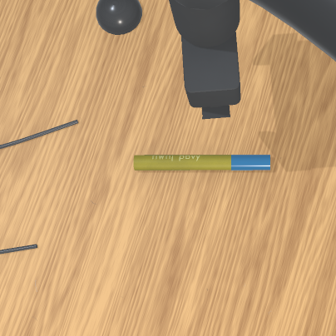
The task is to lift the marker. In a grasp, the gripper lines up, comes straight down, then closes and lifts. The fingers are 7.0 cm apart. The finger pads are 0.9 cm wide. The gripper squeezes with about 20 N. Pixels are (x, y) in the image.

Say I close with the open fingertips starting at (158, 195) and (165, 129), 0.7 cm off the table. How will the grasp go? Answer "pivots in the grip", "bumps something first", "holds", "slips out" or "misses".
holds
